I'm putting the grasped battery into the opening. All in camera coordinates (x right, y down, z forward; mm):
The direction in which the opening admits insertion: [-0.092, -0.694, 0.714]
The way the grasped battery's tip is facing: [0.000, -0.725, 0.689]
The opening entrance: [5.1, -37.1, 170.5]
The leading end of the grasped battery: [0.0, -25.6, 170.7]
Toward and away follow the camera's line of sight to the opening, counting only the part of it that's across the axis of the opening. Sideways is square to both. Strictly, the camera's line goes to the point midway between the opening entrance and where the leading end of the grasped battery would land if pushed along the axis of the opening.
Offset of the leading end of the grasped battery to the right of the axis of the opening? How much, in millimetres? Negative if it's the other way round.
-7.1
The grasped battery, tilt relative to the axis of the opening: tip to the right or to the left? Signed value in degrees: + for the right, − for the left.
5.5
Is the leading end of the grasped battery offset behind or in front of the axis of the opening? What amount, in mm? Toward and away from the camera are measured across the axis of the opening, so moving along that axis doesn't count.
Behind, 7.3 mm
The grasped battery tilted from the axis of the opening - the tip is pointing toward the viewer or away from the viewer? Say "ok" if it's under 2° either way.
ok
